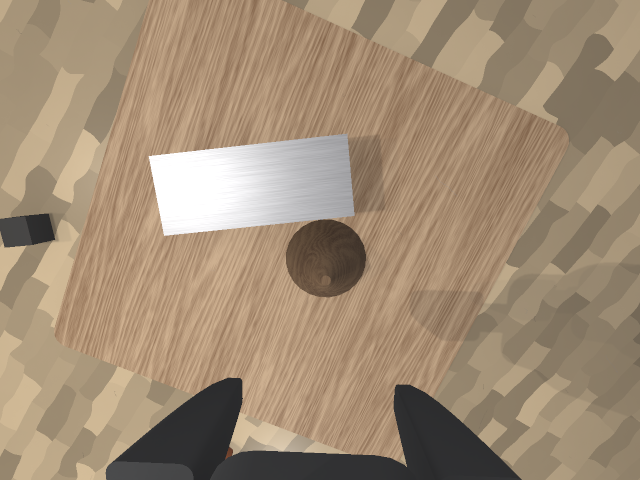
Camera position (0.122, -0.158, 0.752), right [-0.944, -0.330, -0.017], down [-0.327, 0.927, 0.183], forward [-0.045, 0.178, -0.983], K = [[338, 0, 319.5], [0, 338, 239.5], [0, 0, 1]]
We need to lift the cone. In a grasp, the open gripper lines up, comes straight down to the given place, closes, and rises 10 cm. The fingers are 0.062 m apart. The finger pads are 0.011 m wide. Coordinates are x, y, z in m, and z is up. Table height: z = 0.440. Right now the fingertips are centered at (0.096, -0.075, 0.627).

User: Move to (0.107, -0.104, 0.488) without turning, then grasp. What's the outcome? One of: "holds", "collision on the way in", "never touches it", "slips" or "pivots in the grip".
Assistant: never touches it

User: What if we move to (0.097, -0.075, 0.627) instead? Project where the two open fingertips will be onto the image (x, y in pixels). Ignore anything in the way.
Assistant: (240, 389) and (391, 395)

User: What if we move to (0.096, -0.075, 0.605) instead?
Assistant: (254, 360) and (384, 365)

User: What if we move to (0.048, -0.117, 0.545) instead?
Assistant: (364, 277) and (463, 280)

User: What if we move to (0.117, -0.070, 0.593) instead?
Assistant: (217, 344) and (338, 348)

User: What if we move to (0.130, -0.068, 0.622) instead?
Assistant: (164, 371) and (310, 377)

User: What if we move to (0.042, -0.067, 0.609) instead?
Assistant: (356, 416) and (487, 421)

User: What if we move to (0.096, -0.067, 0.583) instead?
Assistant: (257, 352) and (372, 357)
